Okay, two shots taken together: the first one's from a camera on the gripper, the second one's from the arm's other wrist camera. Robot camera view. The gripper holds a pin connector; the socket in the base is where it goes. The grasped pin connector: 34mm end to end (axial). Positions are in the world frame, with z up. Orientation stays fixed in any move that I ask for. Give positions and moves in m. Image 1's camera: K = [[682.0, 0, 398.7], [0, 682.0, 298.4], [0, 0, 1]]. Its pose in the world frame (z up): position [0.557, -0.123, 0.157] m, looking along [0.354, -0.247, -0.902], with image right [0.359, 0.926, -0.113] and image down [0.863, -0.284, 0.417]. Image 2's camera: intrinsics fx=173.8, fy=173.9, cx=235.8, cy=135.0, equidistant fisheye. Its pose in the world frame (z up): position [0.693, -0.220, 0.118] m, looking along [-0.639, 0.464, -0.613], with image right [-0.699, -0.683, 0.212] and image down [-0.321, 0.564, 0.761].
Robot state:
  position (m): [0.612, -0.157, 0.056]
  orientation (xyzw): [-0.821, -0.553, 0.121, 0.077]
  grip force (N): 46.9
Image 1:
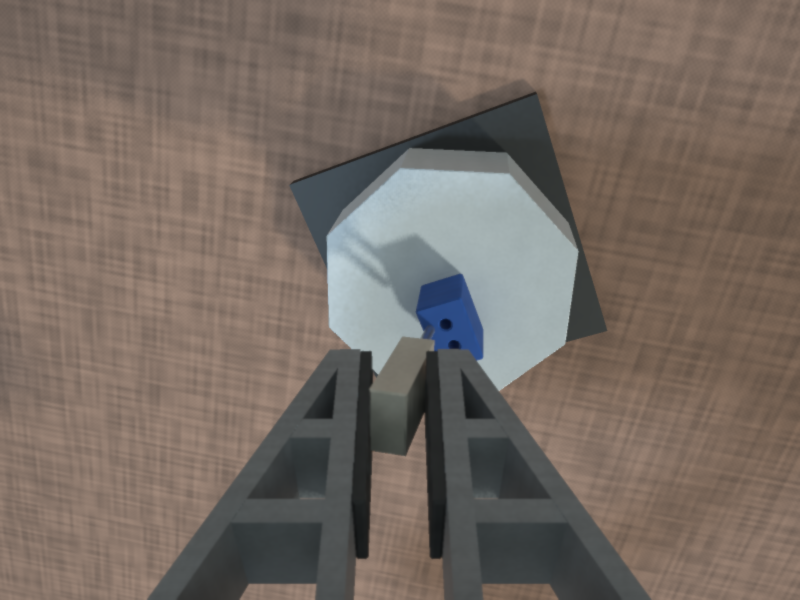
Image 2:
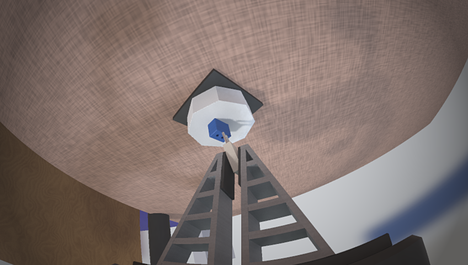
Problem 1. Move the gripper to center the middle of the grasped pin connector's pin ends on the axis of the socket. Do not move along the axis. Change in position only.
[0.000, 0.004, 0.000]
